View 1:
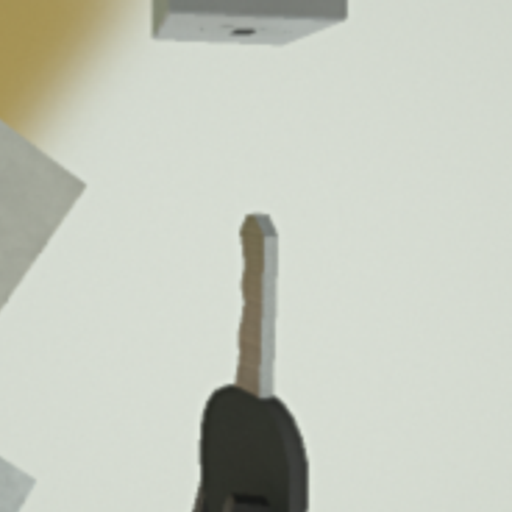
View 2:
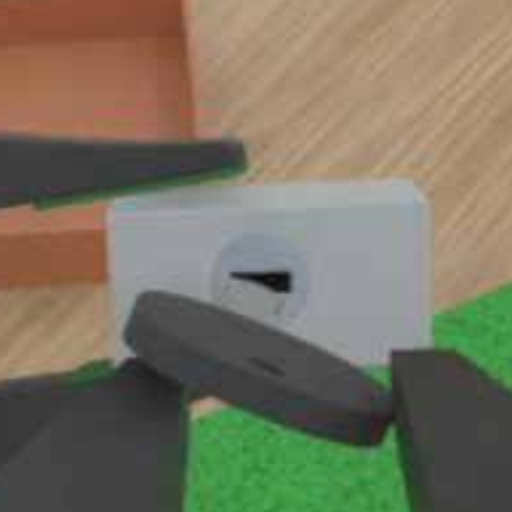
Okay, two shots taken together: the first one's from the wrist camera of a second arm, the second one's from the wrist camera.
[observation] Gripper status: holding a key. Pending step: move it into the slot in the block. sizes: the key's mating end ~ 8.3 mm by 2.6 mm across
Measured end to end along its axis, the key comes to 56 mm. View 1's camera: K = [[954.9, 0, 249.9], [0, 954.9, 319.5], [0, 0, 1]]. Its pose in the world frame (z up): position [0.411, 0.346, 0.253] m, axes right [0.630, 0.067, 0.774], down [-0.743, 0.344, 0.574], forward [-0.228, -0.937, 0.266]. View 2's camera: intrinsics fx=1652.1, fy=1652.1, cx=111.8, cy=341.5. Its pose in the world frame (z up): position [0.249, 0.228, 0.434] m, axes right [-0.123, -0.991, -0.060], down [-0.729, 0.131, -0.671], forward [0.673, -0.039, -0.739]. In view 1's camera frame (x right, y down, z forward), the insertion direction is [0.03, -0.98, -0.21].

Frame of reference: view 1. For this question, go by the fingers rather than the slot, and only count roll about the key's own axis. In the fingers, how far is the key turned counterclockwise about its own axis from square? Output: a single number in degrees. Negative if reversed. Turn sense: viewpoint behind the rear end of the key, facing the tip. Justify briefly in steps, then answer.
Across its tip, its midline runs from [250, 214] to [264, 214]
Square in the fingers, that would run from [249, 214] to [266, 214]
So it's rolled about 24° clockwise
Answer: -24
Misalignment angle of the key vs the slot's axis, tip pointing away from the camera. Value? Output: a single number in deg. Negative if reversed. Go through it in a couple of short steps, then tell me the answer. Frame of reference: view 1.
If it were straight, the key would be seen about 96° from end-on
It's seen about 96° from end-on
Its rear end leans 96 - 96 = 0°
Answer: 0
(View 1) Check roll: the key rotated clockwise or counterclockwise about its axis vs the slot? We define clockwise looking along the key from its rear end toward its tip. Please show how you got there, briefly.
Across its tip, its midline runs from [250, 214] to [264, 214]
Matched to the slot, that would run from [249, 214] to [266, 214]
So it's rolled about 24° clockwise
Answer: clockwise
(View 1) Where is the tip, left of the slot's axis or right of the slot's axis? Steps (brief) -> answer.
Tip at [257, 214], slot at [243, 31]
Gap along the axis ≈ 27.3 mm
Pushed straight in, it lands at [263, 32]
Its miss has a component of 20.1 px right
Scale that way ≈ 6.64 px/mm
Offset = 20.1 / 6.64 = 3.0 mm
Answer: right
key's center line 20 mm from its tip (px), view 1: [254, 338]
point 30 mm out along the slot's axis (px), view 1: [237, 230]
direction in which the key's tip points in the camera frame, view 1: [0.03, -0.98, -0.21]
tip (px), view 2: [255, 295]
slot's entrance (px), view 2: [260, 282]
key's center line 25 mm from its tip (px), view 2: [257, 333]
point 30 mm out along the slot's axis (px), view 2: [262, 322]
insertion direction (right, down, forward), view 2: [0.08, -0.20, 0.98]
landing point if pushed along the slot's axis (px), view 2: [254, 262]
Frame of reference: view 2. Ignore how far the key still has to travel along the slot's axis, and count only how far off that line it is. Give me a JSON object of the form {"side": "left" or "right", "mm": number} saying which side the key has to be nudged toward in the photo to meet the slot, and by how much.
{"side": "right", "mm": 0.8}
